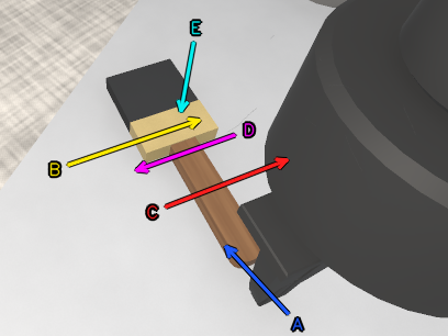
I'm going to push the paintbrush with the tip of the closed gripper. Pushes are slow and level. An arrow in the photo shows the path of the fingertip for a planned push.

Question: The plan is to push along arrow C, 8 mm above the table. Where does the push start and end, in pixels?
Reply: From (166, 206) to (286, 160)

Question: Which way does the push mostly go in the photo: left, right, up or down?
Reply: right

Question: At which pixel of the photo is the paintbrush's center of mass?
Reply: (175, 134)

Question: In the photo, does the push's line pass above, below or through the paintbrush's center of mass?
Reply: Below it

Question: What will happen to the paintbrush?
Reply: It slides, and turns counterclockwise by about 45° (seen from above).
